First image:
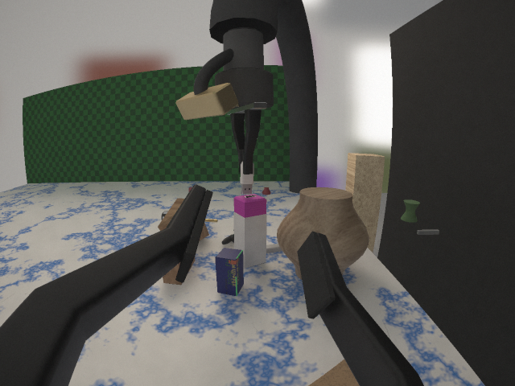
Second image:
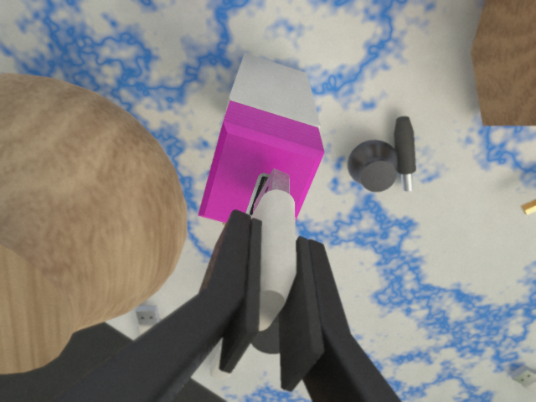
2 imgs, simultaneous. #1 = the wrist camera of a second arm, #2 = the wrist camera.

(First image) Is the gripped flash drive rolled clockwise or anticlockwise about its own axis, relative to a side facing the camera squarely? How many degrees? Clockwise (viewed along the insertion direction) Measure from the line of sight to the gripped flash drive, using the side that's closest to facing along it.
Can't tell exactly from this view: probably between 10.0° anticlockwise and 56.0° anticlockwise. A closer look or another angle would help.

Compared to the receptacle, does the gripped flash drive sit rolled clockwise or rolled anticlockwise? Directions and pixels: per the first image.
Clockwise

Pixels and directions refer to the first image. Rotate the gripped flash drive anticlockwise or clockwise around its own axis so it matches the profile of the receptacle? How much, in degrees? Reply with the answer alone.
Anticlockwise, 7.7°

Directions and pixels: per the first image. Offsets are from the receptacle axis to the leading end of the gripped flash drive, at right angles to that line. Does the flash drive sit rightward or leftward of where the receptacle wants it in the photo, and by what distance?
Leftward, 4.7 mm

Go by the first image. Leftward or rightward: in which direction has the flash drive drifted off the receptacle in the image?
Leftward

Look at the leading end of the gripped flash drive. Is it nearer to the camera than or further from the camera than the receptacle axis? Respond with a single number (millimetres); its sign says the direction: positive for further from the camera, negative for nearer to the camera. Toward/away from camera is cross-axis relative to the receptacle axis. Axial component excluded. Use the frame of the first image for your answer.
-2.3

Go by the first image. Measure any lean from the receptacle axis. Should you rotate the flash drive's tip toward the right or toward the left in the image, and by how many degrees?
Toward the right, 1.9°
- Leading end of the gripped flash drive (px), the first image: (246, 193)
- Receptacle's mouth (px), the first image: (250, 196)
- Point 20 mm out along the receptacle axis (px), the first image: (250, 179)
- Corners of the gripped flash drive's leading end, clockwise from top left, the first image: (241, 193), (250, 192), (251, 193), (242, 194)
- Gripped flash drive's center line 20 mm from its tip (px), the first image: (247, 176)
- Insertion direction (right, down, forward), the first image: [-0.01, 0.97, 0.23]
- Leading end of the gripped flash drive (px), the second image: (271, 189)
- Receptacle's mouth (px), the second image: (264, 198)
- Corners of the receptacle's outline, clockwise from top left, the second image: (262, 175), (281, 181), (266, 219), (248, 214)
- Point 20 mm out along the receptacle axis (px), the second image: (262, 243)
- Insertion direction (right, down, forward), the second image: [0.02, -0.51, 0.86]
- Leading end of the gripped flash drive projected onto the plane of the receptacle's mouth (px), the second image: (271, 182)
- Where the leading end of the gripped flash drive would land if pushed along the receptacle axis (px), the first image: (246, 196)
